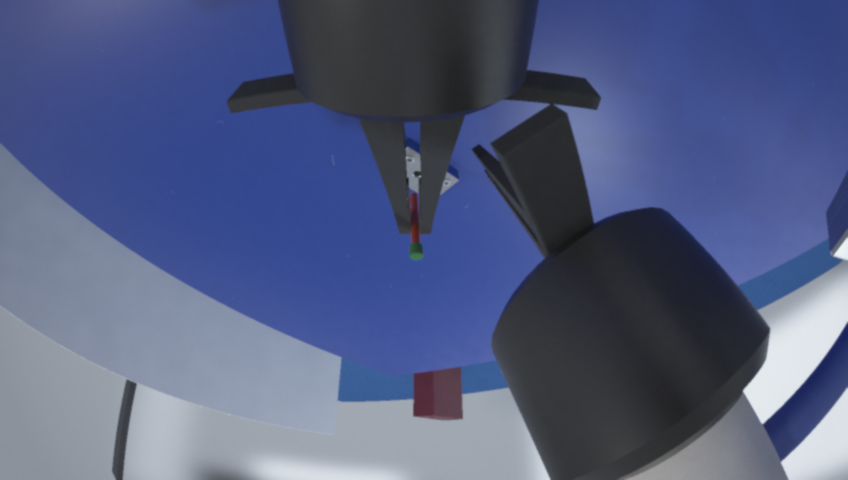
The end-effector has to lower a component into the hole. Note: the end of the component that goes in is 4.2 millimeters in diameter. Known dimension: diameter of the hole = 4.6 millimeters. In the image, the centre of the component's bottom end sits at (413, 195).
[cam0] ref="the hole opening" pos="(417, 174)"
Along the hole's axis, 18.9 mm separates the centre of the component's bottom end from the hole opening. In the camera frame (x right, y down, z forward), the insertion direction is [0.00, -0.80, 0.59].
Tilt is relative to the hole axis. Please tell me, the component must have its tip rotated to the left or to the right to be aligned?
To the right.
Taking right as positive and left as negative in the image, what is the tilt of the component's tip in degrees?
-3°
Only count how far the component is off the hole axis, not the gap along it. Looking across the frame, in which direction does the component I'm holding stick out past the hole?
To the left.
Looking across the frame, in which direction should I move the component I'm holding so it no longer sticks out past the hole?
To the right.
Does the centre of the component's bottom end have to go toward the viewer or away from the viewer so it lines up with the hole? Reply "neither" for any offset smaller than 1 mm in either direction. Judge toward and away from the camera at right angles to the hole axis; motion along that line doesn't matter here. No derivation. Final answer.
away
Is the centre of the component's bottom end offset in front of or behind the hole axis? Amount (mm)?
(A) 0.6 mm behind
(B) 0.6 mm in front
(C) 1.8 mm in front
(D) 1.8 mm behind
C
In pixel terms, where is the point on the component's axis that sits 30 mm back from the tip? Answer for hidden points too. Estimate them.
(415, 240)
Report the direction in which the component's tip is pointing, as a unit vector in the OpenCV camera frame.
[-0.05, -0.80, 0.60]
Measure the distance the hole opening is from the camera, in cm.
18.9 cm
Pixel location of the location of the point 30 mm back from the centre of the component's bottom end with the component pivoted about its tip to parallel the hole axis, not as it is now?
(412, 240)
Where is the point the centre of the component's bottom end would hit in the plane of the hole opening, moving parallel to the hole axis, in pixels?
(414, 171)
